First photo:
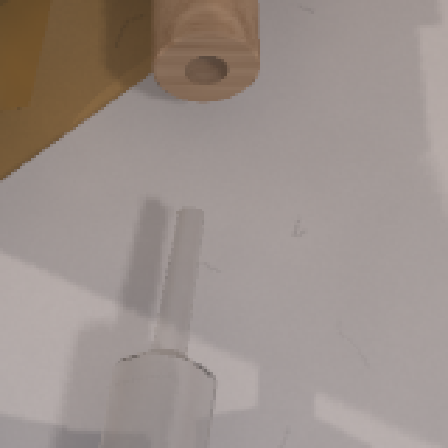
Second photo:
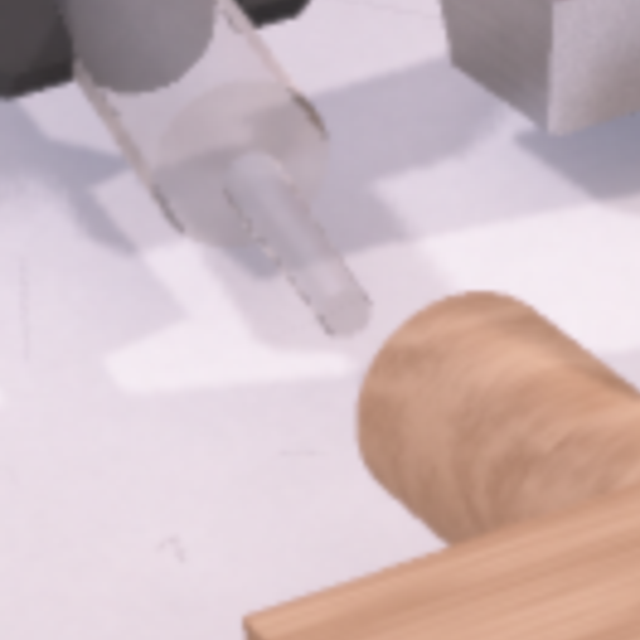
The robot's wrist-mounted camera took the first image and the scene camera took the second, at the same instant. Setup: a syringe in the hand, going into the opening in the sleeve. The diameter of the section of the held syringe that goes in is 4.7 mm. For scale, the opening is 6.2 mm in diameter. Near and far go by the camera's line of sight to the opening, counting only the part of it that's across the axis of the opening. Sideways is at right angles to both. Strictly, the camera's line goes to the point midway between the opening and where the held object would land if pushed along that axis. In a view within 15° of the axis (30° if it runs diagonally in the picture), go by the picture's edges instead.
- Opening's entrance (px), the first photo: (206, 70)
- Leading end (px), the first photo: (191, 214)
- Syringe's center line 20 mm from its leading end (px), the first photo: (170, 343)
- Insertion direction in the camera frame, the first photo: [0.01, -0.94, 0.33]
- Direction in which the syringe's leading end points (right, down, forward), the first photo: [0.17, -0.92, 0.35]
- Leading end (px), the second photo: (346, 313)
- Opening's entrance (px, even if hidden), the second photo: (457, 397)
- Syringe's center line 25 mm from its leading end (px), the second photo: (240, 163)
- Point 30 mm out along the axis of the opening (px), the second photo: (258, 231)
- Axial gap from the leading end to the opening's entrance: 21 mm
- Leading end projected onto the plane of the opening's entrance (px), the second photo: (490, 434)
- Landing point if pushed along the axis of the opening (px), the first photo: (189, 86)
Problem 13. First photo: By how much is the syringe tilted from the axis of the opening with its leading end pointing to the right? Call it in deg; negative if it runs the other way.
9
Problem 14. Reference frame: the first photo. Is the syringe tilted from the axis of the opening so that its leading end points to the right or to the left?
Right
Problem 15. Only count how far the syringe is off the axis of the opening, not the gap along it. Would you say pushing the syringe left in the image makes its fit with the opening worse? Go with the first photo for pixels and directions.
Yes
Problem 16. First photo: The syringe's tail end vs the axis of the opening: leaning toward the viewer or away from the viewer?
Toward
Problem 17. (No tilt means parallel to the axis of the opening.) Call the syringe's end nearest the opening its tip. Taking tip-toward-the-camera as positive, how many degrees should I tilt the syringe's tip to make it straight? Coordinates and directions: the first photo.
2 degrees
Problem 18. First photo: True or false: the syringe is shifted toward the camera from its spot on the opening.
False
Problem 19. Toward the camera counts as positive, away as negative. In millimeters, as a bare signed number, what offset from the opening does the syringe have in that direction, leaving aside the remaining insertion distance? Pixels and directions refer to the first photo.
-3
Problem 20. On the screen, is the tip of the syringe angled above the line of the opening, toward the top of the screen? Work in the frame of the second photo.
No
